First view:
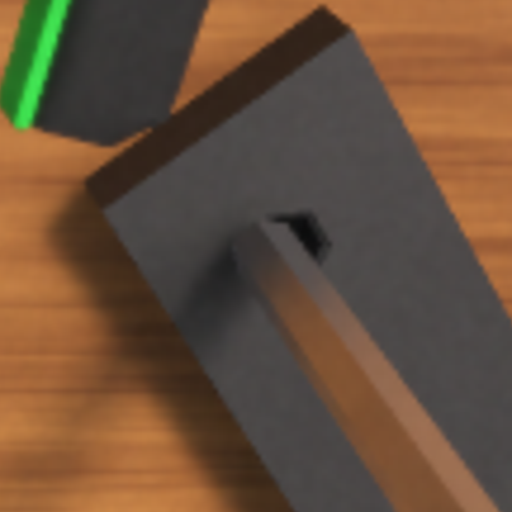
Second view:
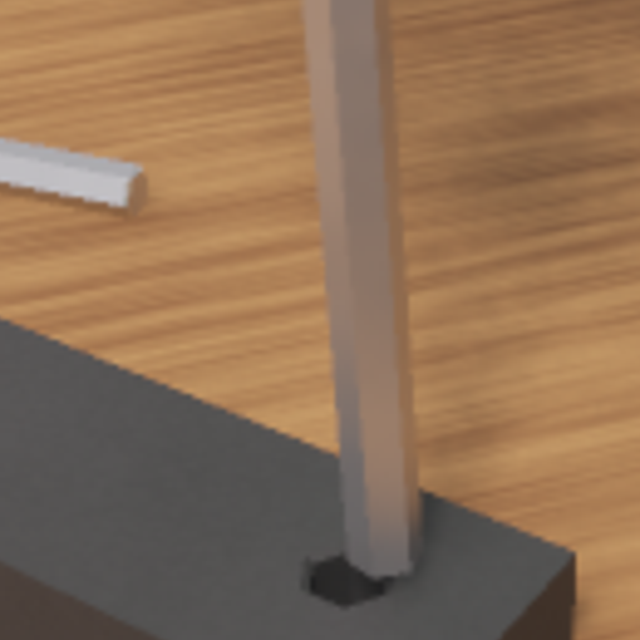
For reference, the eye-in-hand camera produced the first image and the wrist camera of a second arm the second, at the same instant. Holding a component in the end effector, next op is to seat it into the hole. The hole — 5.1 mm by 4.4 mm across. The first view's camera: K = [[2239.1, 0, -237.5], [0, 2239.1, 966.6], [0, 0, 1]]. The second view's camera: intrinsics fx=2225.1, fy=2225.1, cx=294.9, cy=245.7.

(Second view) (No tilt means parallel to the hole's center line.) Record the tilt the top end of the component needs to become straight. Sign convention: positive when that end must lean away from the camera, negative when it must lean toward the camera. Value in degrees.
-3.2°
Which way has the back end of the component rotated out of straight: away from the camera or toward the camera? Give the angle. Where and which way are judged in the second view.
Away from the camera, 3.2°
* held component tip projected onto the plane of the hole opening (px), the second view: (386, 570)
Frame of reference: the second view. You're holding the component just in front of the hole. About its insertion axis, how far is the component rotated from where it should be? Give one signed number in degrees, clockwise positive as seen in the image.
+15.9°
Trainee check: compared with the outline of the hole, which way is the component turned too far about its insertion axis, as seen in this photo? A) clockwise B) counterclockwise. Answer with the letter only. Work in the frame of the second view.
A
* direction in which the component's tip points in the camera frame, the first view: [-0.09, -0.62, 0.78]
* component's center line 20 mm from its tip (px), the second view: (365, 267)
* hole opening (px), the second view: (347, 573)
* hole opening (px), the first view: (288, 251)
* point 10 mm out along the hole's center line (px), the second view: (343, 439)
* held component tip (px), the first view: (261, 247)
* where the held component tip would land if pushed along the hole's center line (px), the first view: (258, 243)
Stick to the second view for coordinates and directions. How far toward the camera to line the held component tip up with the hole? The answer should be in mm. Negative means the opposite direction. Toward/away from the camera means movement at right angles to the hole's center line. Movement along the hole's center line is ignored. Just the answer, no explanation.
0
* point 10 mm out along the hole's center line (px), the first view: (327, 298)
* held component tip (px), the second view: (385, 559)
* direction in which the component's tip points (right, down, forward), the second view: [0.08, 0.87, 0.49]
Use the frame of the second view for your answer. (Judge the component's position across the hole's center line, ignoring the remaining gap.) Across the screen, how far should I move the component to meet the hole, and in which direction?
2 mm to the left
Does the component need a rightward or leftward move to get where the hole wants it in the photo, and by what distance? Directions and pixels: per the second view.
Leftward, 2 mm
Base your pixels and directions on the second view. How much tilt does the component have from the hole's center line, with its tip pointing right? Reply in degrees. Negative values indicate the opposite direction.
2.2
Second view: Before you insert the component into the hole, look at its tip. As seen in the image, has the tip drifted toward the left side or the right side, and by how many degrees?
The right side, 2.2 degrees
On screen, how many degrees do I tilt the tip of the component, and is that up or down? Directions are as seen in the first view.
3.7°, down
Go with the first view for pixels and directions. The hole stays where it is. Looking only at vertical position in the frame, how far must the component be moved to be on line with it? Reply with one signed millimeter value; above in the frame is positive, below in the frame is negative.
-1 mm
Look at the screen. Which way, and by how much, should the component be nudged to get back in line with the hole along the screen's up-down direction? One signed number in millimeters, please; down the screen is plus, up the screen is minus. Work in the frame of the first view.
+1 mm
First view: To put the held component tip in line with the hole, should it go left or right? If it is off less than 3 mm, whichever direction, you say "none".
none
